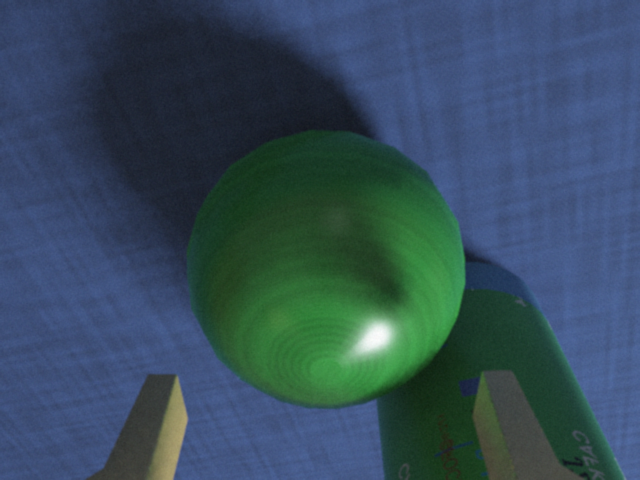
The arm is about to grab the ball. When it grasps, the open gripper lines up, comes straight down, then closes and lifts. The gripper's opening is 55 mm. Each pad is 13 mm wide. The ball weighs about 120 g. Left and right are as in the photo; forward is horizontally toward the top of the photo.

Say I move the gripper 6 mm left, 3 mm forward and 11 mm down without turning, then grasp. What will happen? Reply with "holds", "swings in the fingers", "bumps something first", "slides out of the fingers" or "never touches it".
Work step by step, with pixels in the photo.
Open fingertips: (164, 345) and (437, 342)
Their height above the table: 75 mm
Way in: clear.
Between the pads: nothing. They close 3 mm short of it.
Answer: never touches it

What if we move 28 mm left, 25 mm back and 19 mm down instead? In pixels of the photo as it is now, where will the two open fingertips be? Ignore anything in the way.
(99, 403) and (326, 401)
